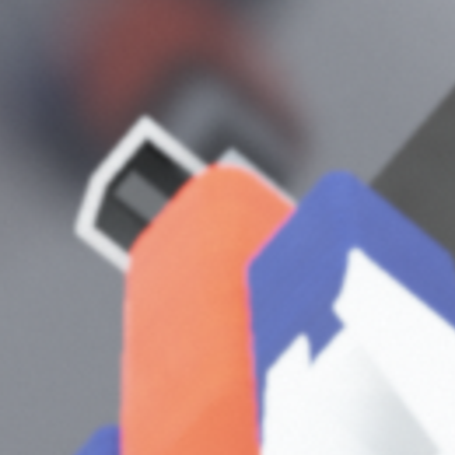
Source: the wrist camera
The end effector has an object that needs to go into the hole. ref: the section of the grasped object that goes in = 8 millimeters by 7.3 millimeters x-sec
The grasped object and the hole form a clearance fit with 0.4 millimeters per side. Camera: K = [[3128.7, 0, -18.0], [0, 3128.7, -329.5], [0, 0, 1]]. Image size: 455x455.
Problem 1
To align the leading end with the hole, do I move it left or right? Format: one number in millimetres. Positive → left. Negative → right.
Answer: 6.0

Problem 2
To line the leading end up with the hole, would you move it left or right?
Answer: left

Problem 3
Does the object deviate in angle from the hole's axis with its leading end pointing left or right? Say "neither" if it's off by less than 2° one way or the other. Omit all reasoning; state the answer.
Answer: right
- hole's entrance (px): [156, 211]
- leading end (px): [240, 218]
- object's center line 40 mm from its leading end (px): [256, 429]
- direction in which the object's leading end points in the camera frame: [0.06, -0.15, 0.99]
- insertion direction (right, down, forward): [0.00, -0.13, 0.99]
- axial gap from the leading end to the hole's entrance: 4.7 mm
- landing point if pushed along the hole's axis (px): [235, 199]
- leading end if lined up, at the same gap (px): [160, 230]
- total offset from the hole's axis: 6.0 mm
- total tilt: 3.5°
